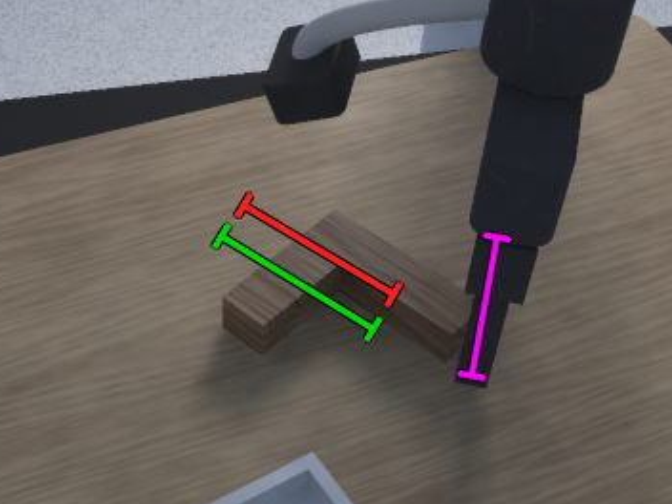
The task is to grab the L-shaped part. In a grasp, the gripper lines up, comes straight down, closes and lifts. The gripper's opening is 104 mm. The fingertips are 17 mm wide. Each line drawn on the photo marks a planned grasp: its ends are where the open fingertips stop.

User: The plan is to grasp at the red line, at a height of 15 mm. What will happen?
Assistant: A finger hits the L-shaped part on the way in.
